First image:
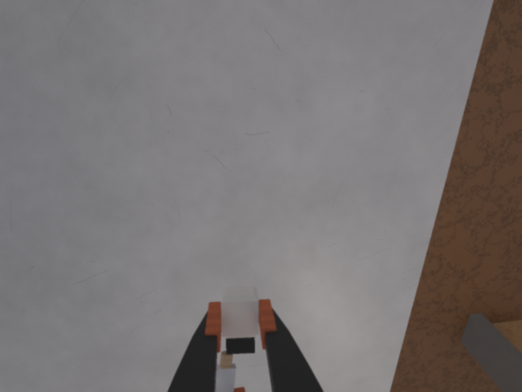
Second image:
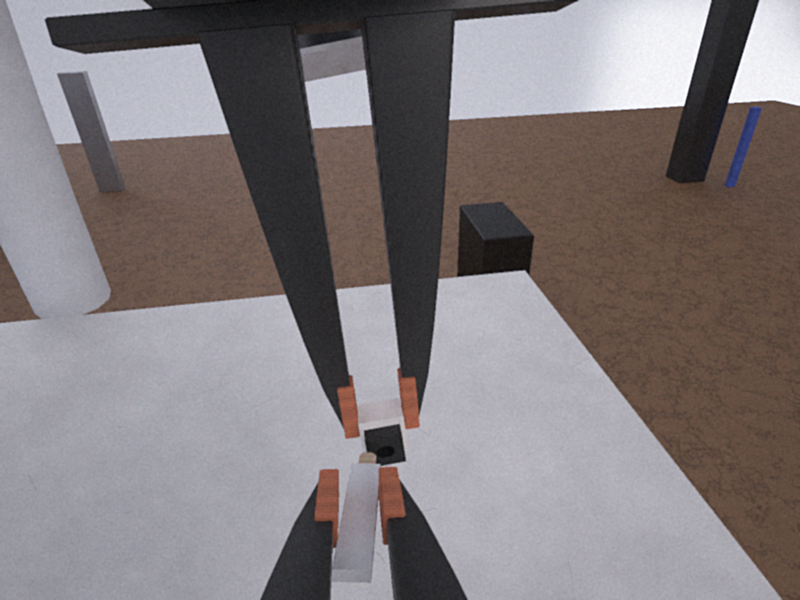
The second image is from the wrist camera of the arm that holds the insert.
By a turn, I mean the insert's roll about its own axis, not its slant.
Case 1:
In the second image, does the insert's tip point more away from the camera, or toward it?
away
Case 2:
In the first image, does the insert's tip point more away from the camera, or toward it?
toward
